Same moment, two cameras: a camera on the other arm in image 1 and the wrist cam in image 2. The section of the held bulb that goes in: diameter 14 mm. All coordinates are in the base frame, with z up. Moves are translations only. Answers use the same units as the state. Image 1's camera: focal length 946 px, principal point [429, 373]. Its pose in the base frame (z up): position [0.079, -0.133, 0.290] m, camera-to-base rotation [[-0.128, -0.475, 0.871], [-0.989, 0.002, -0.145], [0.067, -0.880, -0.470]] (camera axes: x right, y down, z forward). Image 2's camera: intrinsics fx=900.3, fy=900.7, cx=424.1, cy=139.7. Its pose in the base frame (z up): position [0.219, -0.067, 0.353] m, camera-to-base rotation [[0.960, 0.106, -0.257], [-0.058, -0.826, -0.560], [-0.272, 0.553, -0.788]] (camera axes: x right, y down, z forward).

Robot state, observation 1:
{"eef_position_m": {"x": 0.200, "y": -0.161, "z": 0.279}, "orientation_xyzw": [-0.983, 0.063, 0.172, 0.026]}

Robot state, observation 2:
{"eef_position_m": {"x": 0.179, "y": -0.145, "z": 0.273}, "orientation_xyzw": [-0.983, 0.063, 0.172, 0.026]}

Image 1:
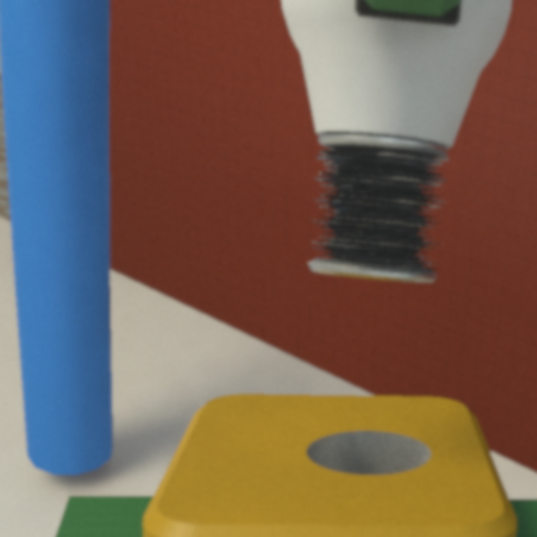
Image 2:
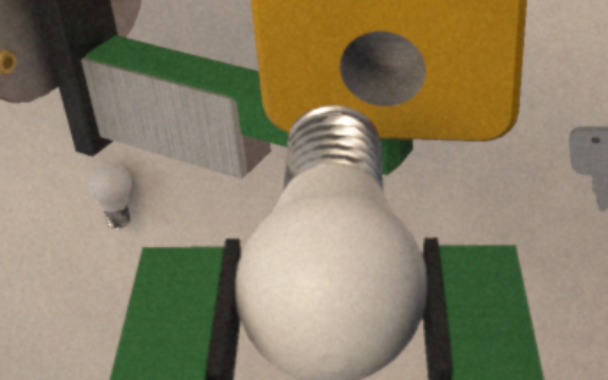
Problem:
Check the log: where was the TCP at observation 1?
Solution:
{"x": 0.200, "y": -0.161, "z": 0.279}
